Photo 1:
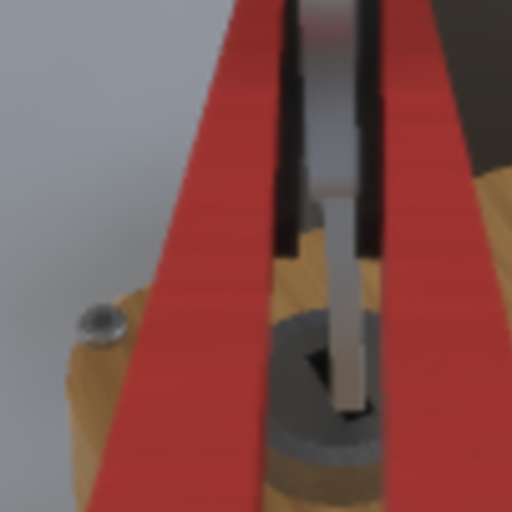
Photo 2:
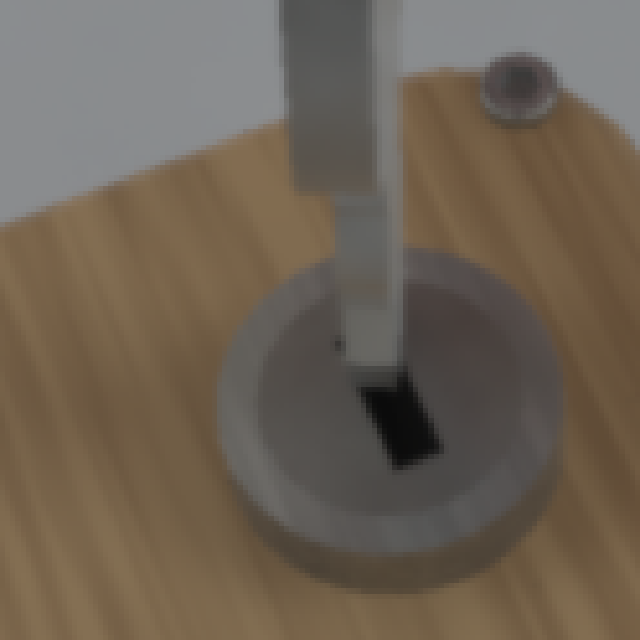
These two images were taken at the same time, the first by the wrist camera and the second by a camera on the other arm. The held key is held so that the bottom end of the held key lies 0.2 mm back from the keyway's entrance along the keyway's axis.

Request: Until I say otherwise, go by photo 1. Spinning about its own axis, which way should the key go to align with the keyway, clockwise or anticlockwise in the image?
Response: It should go anticlockwise.

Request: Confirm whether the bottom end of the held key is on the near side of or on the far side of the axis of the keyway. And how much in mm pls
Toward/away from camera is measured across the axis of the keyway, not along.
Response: near side, 1.6 mm

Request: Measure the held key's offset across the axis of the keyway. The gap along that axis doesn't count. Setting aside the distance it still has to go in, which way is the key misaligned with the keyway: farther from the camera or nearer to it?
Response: Nearer

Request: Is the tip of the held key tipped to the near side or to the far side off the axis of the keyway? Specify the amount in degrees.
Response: far side, 1°

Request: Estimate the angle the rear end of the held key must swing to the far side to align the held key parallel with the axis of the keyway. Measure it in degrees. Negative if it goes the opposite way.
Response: 1

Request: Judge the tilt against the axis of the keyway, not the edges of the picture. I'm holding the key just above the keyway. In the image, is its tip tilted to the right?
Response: Yes

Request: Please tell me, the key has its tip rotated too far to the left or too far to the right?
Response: Too far to the right.
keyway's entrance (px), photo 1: [340, 383]
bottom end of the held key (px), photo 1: [350, 396]
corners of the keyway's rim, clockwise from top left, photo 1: [304, 356], [333, 345], [376, 412], [347, 423]
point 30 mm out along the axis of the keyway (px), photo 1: [346, 128]
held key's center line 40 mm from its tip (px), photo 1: [334, 50]
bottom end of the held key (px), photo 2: [375, 367]
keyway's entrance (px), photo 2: [389, 396]
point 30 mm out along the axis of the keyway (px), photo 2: [345, 91]
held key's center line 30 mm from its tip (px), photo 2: [362, 47]
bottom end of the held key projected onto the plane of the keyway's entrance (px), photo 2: [375, 369]
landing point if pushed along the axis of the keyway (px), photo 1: [350, 397]

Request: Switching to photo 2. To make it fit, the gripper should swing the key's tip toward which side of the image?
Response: Right
